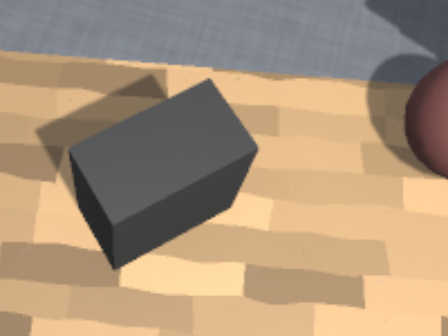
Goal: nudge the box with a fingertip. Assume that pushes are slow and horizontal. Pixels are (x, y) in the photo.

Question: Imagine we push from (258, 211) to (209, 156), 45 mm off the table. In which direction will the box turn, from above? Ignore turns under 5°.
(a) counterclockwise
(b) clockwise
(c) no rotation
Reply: a
